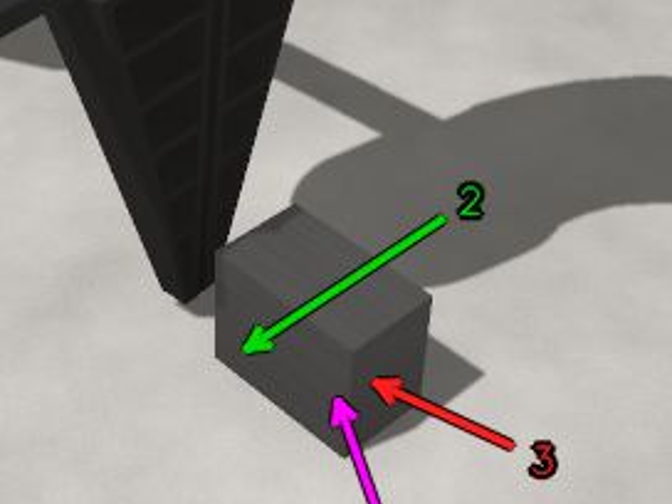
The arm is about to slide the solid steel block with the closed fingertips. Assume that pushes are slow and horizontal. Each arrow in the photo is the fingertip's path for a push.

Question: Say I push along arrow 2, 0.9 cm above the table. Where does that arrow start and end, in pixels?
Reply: From (441, 219) to (247, 348)

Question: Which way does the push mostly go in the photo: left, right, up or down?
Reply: left

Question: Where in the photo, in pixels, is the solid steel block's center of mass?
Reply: (318, 328)

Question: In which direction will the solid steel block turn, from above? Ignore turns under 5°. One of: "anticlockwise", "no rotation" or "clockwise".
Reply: anticlockwise
